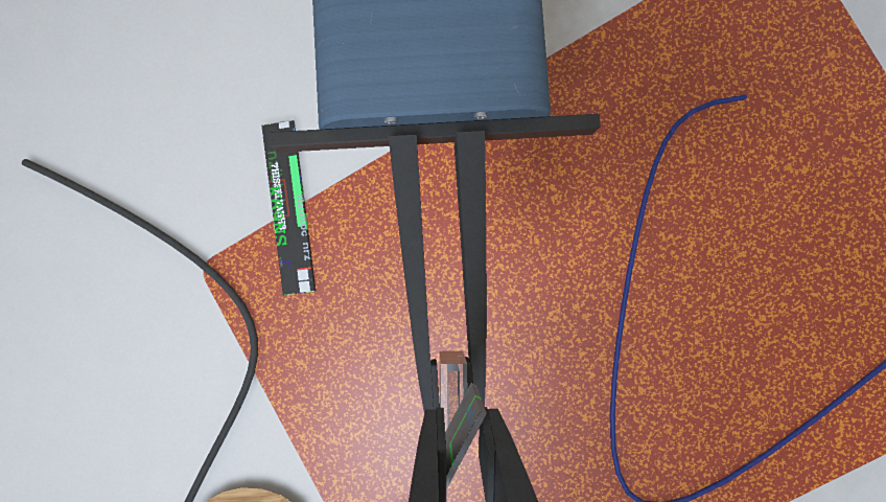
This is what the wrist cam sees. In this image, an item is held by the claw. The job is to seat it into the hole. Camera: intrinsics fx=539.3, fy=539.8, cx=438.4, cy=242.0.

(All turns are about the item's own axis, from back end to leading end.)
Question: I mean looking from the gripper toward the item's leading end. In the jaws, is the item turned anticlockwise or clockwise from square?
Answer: clockwise
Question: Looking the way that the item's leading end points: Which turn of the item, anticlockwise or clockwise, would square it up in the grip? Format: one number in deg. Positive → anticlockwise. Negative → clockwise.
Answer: 28
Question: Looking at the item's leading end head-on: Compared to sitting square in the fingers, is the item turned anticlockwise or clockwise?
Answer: anticlockwise
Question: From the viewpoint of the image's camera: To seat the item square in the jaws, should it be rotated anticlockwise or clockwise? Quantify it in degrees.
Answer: anticlockwise, 28°
